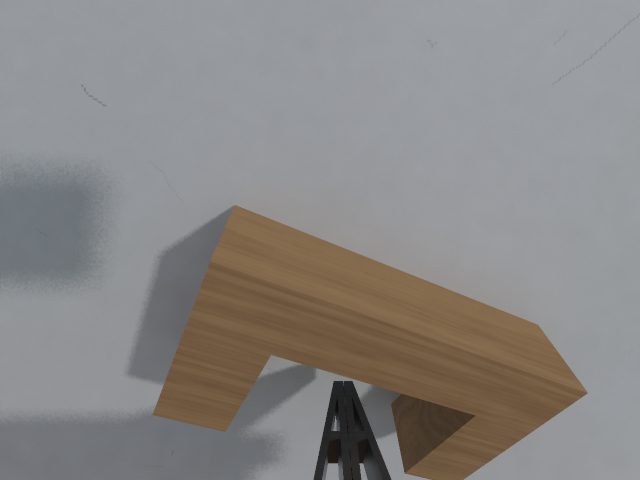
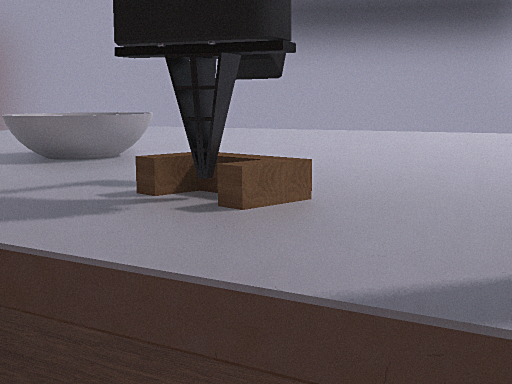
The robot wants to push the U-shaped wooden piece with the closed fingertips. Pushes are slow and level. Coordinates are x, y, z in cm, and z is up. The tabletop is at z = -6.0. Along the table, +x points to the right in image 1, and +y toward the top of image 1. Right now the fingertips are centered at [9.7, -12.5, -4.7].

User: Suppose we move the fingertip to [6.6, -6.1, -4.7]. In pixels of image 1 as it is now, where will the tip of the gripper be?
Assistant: [214, 217]

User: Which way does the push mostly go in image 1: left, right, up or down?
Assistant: up

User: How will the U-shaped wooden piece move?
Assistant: It slides, and turns clockwise by about 25° (seen from above).
